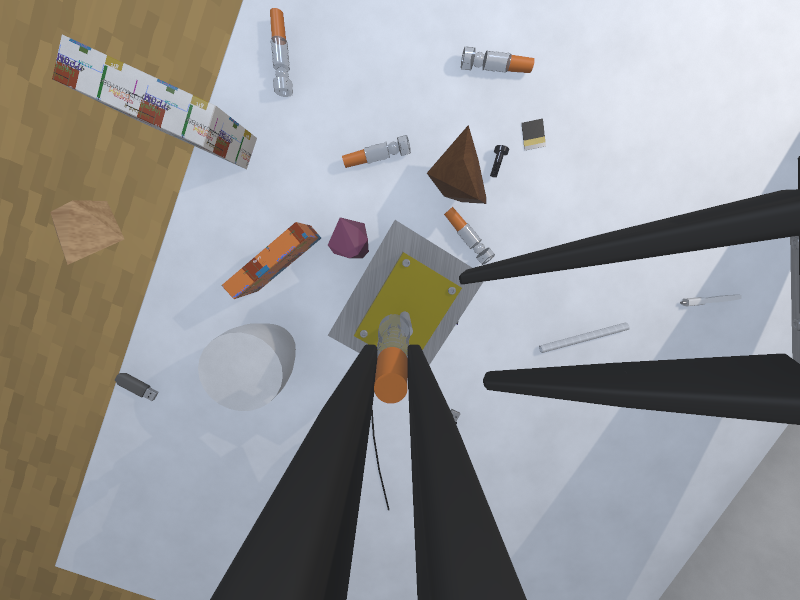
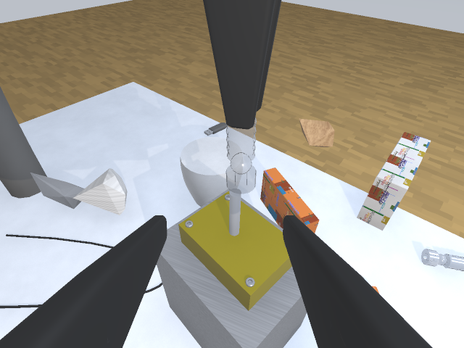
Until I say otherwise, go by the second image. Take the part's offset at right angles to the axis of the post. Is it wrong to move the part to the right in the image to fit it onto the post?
Yes

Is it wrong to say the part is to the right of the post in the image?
No

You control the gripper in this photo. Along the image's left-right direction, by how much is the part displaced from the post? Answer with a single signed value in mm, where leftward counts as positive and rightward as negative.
-3.3 mm

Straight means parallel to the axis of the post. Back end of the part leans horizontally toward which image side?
Left

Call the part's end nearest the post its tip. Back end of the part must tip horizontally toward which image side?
Right

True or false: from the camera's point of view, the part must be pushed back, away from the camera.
False

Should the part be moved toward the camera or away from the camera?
toward the camera

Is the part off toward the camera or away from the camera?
away from the camera

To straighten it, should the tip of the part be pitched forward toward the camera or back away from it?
The tip should be pitched back away from the camera.

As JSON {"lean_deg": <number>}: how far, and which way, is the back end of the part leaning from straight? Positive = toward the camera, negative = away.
{"lean_deg": -2}

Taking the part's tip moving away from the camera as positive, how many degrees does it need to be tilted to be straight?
2°
